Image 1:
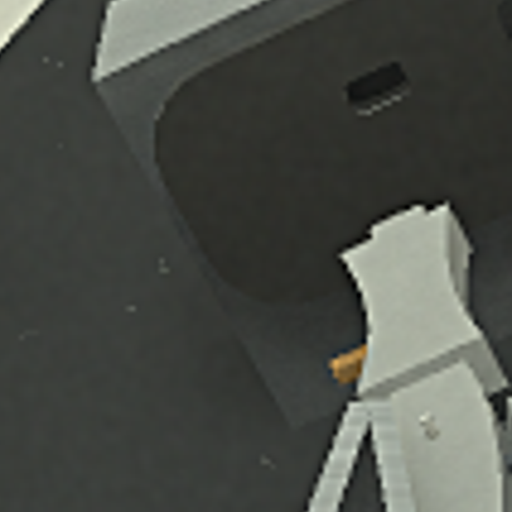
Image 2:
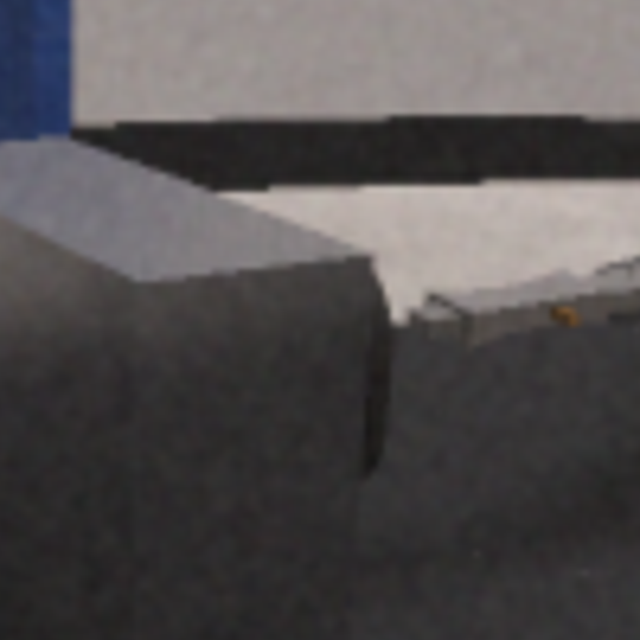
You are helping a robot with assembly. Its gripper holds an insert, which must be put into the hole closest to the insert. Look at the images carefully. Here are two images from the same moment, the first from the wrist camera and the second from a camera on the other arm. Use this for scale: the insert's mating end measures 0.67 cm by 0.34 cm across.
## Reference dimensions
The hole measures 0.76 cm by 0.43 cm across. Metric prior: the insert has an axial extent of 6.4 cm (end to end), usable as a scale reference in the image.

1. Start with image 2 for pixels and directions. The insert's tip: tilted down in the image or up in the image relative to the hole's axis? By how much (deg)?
1.1° down
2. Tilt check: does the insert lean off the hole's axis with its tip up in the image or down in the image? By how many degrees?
1.1° down
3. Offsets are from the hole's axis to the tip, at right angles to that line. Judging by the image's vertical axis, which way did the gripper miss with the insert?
Down
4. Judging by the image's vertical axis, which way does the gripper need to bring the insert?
Up
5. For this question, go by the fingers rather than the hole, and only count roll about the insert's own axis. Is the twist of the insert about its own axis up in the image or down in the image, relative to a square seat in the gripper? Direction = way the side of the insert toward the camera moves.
Down
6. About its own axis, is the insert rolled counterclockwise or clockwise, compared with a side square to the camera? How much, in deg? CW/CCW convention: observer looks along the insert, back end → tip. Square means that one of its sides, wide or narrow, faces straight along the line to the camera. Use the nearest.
Hard to tell from this view: probably between 3.0° clockwise and 59.0° counterclockwise. I'd look again from closer, or from another side.
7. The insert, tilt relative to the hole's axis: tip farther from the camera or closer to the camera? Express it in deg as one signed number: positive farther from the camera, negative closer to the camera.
1.3
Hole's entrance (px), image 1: (377, 88)
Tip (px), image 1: (401, 227)
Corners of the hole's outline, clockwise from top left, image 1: (343, 87), (398, 61), (412, 90), (357, 115)
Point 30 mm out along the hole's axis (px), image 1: (403, 182)
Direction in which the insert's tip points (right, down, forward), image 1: [0.03, -0.31, 0.95]
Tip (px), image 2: (416, 323)
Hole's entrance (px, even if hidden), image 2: (273, 296)
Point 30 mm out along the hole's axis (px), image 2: (427, 276)
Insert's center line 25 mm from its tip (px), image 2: (533, 304)
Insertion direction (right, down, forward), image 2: [-0.86, 0.18, -0.48]
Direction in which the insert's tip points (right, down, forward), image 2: [-0.87, 0.20, -0.45]
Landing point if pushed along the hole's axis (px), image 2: (281, 343)
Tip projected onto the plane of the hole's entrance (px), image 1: (379, 142)
